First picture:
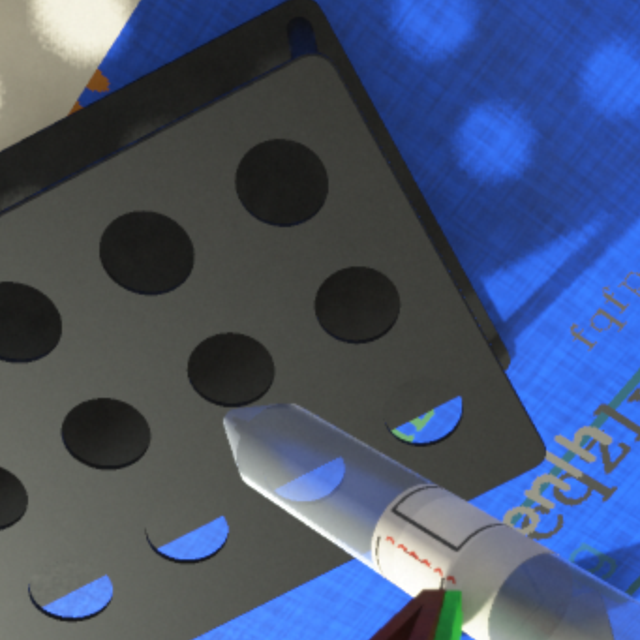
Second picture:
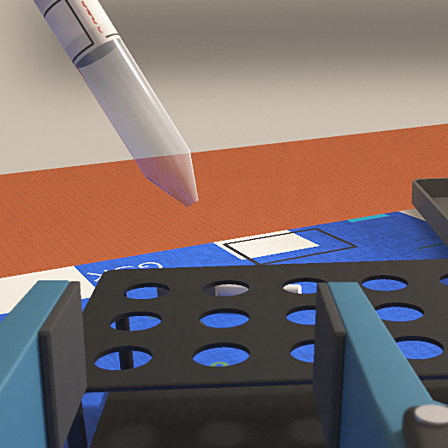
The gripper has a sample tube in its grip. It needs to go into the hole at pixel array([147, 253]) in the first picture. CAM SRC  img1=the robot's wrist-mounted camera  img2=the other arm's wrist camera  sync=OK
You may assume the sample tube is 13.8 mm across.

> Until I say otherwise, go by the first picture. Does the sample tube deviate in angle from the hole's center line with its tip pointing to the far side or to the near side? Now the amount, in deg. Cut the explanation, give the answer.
far side, 10 deg

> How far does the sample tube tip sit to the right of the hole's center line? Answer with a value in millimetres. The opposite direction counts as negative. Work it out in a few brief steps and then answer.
Tip at [233, 419], hole at [147, 253]
Gap along the axis ≈ 36.9 mm
Pushed straight in, it lands at [233, 315]
Its miss has a component of 90.0 px right
Scale that way ≈ 6.03 px/mm
Offset = 90.0 / 6.03 = 14.9 mm
=> 14.9

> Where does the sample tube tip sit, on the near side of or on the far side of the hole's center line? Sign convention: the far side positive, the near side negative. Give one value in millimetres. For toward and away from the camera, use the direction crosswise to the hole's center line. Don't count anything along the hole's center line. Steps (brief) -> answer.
The first picture: tip at [233, 419], hole at [147, 253]
The second picture: tip at [192, 203], hole at [221, 354]
Let g be the gap along the axis, d the offset away from the first picture's camera, and s the offset to the right in the first picture
s ≈ 14.9 mm
In the first picture it looks 22.5 mm out along the axis: 0.39 g + 0.92 d - 0.08 s = 22.5
In the second picture it looks 40.7 mm out along the axis: 0.91 g + 0.32 d + 0.26 s = 40.7
Solving: g = 36.9 mm, d = 10.1 mm
=> 10.1

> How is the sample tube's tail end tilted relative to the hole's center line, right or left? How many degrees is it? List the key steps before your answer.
Tip at [233, 419]
50 mm back along its center line: [438, 548]
If it were straight, that would be at [233, 627]
The difference has a component of 201.8 px right
At about 8.1 px/mm, that's 201.8 / 8.1 = 24.9 mm
Its tail end leans asin(24.9 / 50) = 30° that way, so its tip points left
=> right, 30 deg
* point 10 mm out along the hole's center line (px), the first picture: [143, 277]
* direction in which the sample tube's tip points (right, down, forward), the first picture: [-0.70, -0.35, 0.62]
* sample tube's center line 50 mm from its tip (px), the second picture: [87, 35]
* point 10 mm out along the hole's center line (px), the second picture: [219, 319]
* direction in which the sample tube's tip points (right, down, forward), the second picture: [0.52, 0.83, 0.19]
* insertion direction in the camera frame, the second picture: [0.02, 0.92, 0.39]
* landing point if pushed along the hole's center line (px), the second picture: [201, 330]

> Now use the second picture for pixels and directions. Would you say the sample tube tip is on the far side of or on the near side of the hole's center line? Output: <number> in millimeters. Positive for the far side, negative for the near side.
17.2

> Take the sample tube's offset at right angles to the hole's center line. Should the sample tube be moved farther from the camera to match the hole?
No
